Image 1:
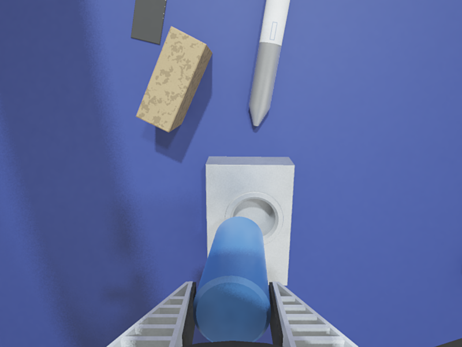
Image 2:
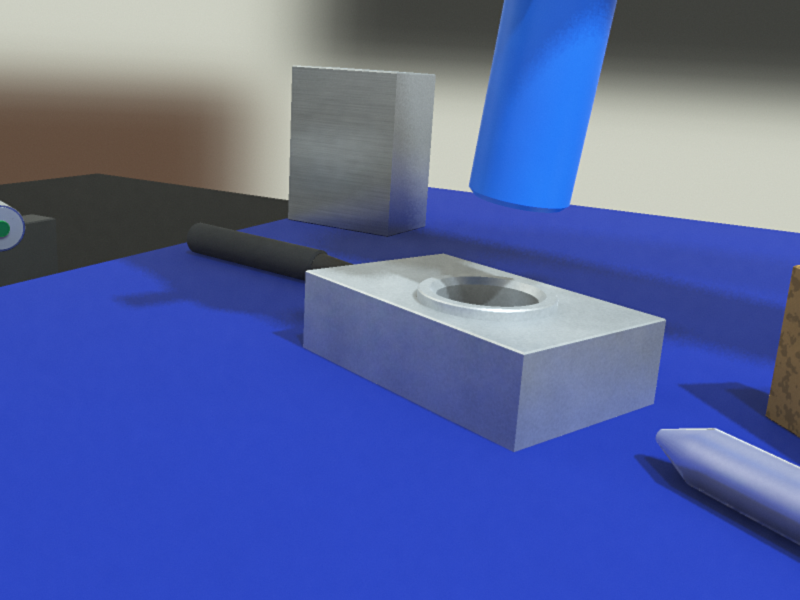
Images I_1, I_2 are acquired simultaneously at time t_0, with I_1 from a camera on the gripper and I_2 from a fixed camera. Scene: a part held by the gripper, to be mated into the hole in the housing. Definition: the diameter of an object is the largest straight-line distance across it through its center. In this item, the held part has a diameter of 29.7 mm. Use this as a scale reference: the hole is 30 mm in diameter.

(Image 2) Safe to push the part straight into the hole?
Not yet. Swing the part's back end 6 degrees to the left and 2 degrees further from the camera, pivoting on its tip. Shift the part 6.2 mm to the left and 8.6 mm nearer to the camera. Then slide it straight in.
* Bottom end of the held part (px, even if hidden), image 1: (239, 238)
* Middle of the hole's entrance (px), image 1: (254, 220)
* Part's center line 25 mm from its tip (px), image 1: (237, 255)
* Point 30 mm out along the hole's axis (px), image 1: (256, 240)
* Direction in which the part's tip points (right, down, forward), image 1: [0.06, -0.17, 0.98]
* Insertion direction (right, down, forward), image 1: [0.02, -0.28, 0.96]
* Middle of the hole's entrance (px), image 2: (487, 290)
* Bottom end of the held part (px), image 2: (517, 200)
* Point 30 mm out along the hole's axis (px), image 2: (496, 187)
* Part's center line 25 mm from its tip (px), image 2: (535, 114)
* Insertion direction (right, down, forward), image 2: [-0.06, 0.96, 0.26]
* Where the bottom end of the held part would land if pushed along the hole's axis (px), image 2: (509, 285)
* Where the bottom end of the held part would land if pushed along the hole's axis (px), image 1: (238, 221)
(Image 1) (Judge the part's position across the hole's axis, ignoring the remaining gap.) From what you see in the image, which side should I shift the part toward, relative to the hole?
The right
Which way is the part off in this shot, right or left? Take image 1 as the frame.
It's off to the left.
